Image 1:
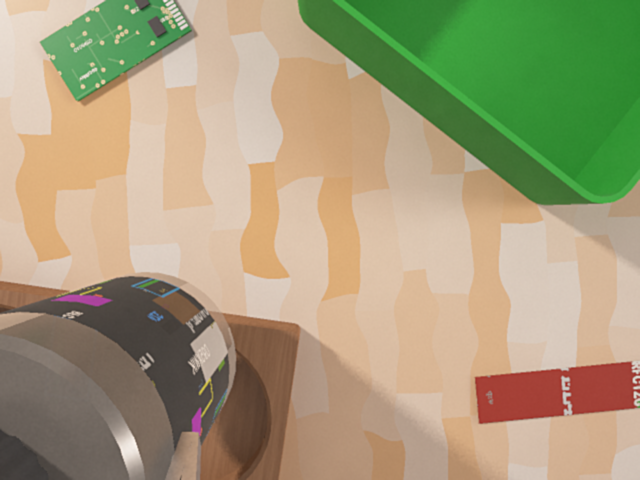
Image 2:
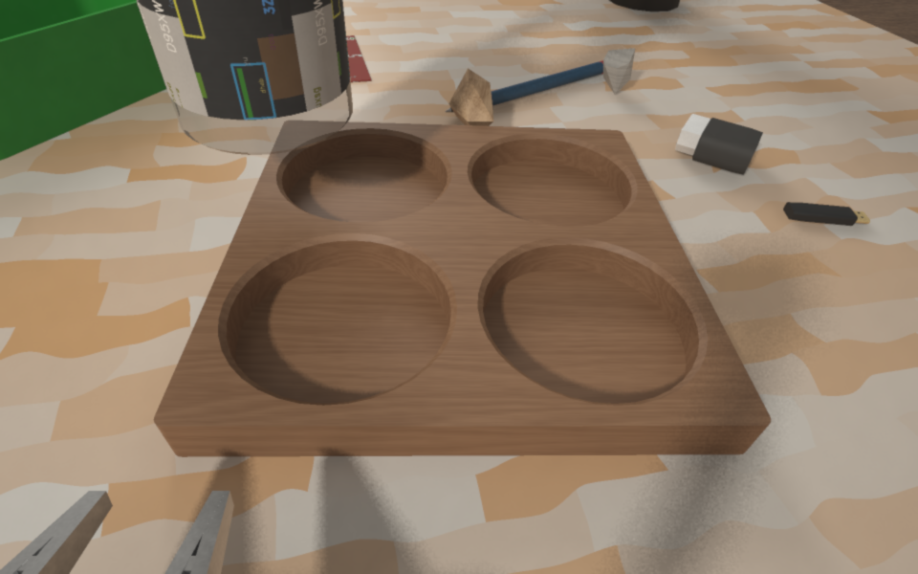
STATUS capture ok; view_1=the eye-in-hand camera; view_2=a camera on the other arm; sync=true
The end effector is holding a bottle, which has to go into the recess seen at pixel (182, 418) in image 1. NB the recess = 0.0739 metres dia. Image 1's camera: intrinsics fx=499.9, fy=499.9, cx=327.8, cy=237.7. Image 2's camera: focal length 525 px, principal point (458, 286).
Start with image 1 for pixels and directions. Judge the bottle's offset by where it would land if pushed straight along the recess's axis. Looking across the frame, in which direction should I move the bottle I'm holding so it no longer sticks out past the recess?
To the right.

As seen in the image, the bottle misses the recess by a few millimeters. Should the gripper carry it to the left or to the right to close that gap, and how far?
To the right, 3 mm

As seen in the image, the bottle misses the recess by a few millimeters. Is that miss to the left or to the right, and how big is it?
To the left, 3 mm

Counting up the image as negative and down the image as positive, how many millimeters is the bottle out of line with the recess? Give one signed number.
-36 mm

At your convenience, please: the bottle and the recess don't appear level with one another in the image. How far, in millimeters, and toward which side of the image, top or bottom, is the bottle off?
Toward the top, 36 mm

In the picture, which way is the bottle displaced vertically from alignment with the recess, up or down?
Up
